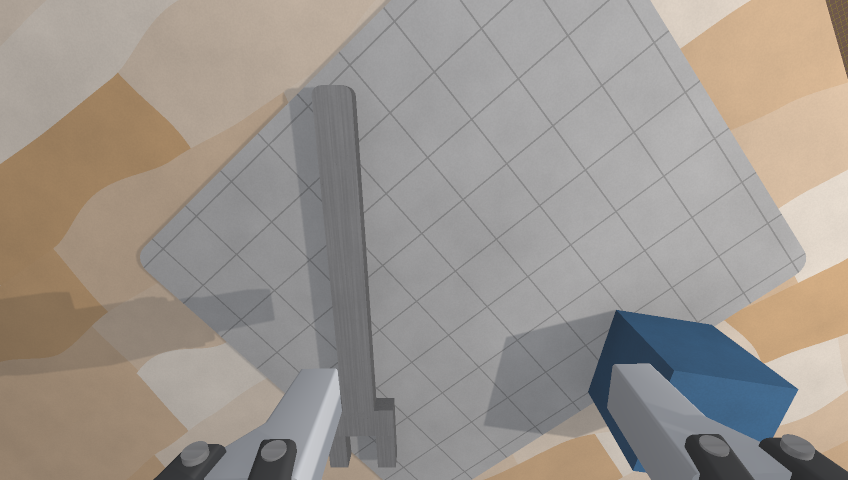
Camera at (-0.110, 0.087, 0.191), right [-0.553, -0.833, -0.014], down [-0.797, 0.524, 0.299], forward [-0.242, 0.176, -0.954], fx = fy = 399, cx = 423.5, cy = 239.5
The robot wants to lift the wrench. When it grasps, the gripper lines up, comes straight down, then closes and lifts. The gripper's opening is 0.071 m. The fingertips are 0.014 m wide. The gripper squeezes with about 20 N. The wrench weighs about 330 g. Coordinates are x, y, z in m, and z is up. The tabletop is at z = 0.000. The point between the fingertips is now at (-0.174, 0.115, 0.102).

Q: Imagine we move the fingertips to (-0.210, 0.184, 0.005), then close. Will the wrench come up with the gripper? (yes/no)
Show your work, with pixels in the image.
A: Open fingertips: (317, 375) and (446, 373)
Their height above the table: 0.005 m
Way in: clear.
The fingers overlap it by 0.006 m from their tips.
Width at the pads: 0.017 m
Once gripped, the pads press on it about 5° from head-on.
Weight: about 330 g
Center of mass: (352, 318), 0.035 m horizontally from the middle of where it's gripped
The pads can hold that.
Answer: yes

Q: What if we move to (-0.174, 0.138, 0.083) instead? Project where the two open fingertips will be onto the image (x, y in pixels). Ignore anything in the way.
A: (295, 384) and (517, 380)

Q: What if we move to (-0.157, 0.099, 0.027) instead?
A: (383, 229) and (550, 225)

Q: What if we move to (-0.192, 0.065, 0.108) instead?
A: (543, 361) and (844, 357)
